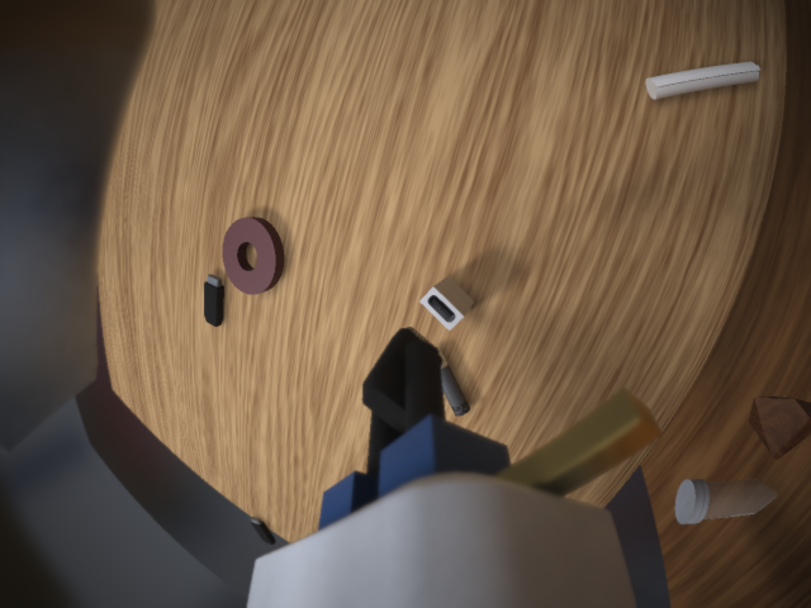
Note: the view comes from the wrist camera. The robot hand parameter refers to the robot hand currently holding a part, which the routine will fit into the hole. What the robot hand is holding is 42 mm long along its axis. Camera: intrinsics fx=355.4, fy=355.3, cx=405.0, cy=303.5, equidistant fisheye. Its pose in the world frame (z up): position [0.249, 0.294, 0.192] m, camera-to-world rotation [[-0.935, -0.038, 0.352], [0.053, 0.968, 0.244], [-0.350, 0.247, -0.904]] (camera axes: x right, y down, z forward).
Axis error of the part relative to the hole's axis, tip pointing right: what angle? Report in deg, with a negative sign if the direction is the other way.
-6
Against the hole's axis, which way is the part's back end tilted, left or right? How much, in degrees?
right, 6 deg
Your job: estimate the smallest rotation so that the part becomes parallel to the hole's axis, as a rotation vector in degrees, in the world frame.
[6, 6, 0]
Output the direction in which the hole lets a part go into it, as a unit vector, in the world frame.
[0.00, 0.00, -1.00]
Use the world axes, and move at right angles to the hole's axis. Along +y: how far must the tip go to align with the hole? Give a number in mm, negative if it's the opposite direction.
-0.4
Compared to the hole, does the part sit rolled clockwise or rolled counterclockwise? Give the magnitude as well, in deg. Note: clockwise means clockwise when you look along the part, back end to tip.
0 deg
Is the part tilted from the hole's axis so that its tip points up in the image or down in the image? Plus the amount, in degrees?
up, 6 deg
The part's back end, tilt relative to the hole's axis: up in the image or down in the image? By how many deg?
down, 6 deg
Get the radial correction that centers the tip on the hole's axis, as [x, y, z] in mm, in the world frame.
[4.1, -0.4, 0.0]
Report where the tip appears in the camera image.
(420, 342)
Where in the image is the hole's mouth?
(441, 308)
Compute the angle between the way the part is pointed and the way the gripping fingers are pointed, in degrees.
20 deg
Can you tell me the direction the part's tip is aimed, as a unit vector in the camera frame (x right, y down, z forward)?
[0.24, -0.35, 0.91]
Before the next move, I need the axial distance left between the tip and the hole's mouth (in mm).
45.3 mm
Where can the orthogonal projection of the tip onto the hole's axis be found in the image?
(410, 340)
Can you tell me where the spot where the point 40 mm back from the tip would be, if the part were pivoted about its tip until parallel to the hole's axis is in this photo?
(374, 392)
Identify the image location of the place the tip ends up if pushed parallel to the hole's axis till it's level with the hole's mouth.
(449, 310)
